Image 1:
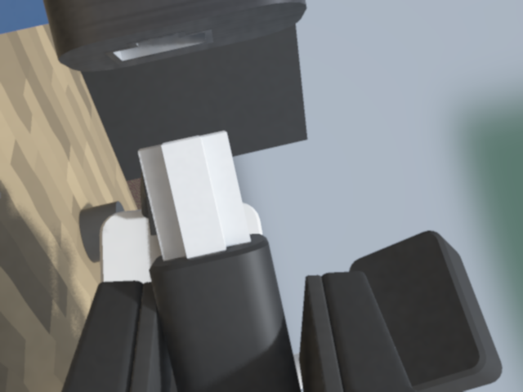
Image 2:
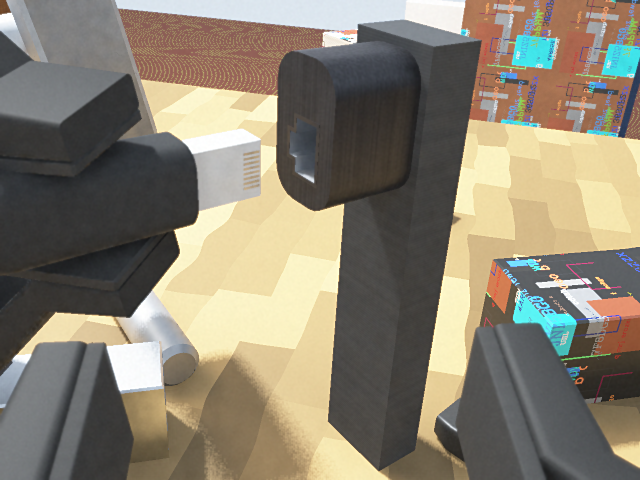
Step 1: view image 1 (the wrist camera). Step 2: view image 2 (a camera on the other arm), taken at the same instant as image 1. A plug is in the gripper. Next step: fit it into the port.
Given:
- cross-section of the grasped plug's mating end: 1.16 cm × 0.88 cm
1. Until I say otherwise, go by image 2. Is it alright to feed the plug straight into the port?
Yes. It's lined up and straight, so slide it straight in.
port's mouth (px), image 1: [161, 46]
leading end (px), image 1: [183, 140]
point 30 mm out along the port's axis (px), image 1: [213, 265]
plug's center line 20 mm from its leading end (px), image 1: [216, 284]
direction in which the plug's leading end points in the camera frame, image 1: [-0.21, -0.97, -0.07]
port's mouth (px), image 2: [305, 150]
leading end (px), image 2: [252, 162]
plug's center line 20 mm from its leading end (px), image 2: [156, 183]
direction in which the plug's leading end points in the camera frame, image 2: [0.80, -0.25, 0.54]
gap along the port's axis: 13 mm
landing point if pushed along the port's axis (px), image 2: [305, 150]
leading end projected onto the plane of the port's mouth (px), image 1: [161, 46]
